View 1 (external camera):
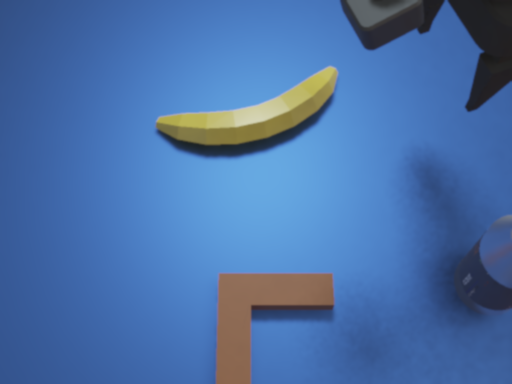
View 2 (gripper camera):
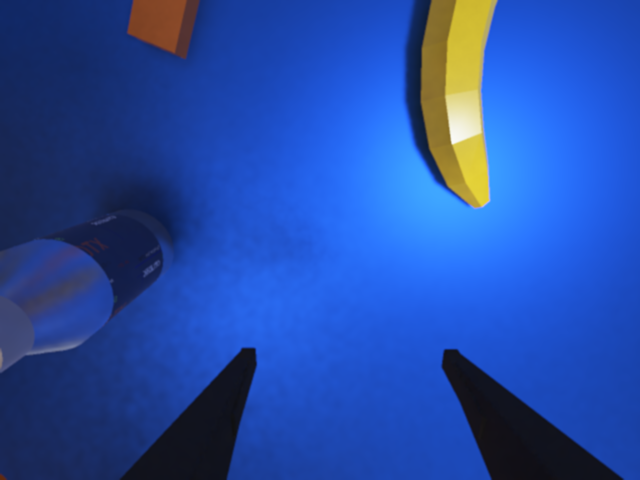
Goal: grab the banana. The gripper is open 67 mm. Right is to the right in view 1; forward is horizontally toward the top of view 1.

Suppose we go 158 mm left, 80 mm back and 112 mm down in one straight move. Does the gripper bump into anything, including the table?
Yes
